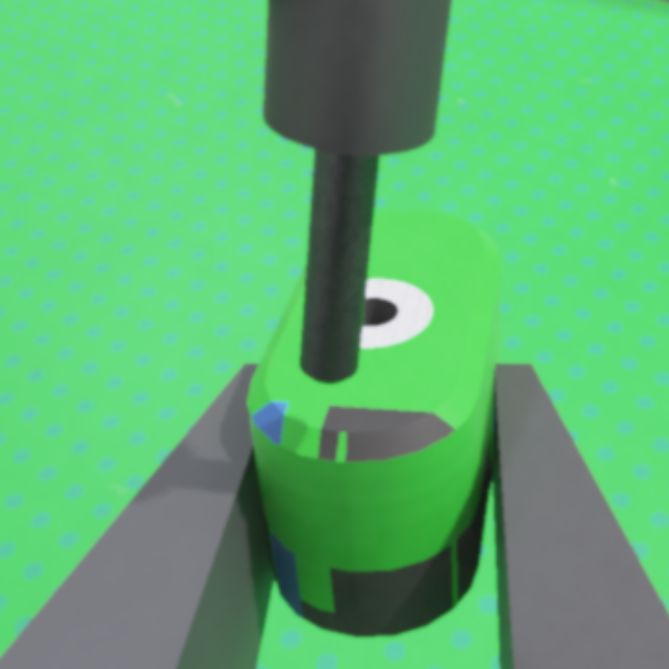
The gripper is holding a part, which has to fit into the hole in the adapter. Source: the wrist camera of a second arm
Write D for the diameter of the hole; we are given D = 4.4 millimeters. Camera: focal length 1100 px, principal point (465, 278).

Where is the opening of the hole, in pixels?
(371, 312)
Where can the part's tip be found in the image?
(328, 372)
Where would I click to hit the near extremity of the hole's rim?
(373, 327)
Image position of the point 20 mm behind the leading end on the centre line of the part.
(352, 88)
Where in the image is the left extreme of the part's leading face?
(307, 372)
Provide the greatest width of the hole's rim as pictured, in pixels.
55 px
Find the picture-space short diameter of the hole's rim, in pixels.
30 px
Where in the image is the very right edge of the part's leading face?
(349, 373)
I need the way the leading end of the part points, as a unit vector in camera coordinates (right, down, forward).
[-0.13, 0.87, 0.48]
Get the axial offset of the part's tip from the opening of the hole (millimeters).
5.4 mm
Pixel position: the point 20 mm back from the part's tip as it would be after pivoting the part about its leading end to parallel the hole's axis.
(300, 92)
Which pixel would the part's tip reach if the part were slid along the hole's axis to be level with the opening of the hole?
(334, 435)
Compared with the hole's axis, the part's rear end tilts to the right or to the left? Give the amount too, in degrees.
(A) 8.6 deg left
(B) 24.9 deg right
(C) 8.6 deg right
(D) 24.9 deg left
C
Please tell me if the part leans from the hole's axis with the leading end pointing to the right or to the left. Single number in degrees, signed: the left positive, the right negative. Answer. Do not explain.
8.6
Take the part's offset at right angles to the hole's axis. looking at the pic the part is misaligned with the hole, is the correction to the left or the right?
to the right
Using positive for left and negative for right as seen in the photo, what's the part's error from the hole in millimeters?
+3.5 mm
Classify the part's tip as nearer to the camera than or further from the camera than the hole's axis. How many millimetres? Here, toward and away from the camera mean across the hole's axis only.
nearer, 15.0 mm
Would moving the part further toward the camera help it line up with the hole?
No
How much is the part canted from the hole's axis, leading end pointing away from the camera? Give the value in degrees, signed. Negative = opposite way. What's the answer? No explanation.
-1.8
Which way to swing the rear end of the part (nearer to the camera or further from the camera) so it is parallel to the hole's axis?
nearer
